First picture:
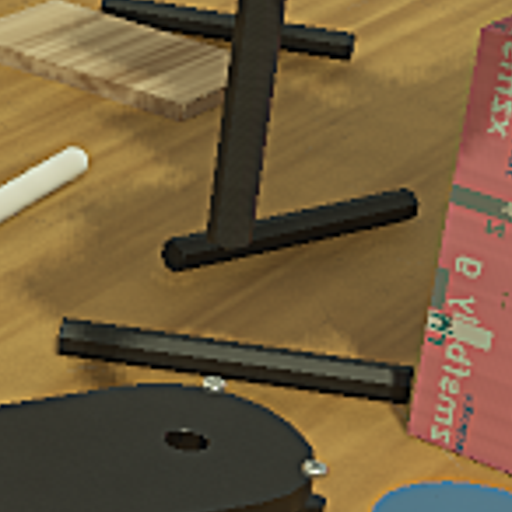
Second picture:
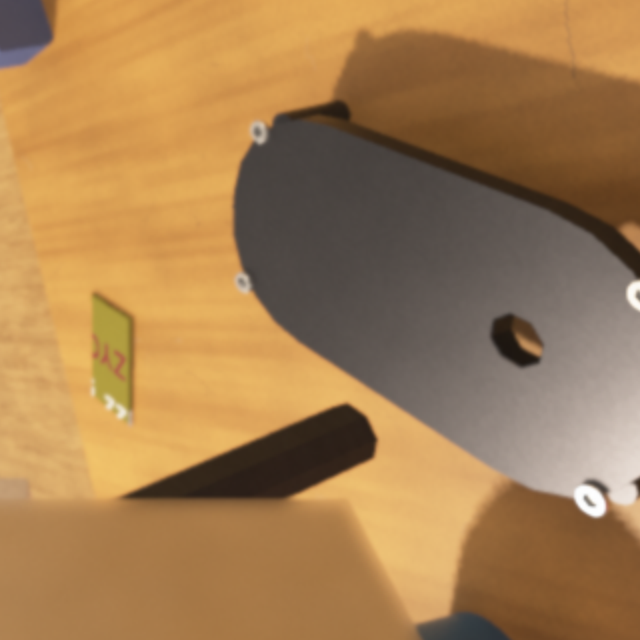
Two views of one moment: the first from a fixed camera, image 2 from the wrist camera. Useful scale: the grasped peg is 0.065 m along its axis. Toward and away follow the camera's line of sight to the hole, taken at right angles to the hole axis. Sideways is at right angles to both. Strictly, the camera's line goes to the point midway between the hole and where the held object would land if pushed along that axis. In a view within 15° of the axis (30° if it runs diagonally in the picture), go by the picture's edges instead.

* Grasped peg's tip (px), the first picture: (228, 240)
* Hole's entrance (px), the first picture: (186, 440)
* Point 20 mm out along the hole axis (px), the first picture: (201, 328)
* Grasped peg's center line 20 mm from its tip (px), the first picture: (245, 120)
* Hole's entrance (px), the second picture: (515, 340)
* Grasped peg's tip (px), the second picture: (354, 431)
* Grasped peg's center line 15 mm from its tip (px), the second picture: (261, 472)
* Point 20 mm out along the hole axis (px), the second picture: (419, 382)
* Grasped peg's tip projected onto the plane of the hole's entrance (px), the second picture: (533, 351)
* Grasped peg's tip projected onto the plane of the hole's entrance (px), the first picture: (201, 438)

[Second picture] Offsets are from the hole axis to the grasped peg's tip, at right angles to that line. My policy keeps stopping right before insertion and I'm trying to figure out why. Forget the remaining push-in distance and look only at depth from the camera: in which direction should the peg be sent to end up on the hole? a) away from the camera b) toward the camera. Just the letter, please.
a

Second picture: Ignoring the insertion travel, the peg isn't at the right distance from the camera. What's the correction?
Move it farther from the camera.

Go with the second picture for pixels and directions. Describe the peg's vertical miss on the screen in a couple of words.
Too far down

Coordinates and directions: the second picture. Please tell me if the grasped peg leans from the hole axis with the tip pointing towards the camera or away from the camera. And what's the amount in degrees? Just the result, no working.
0°

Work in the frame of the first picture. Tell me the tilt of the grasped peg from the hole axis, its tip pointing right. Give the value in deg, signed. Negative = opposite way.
0
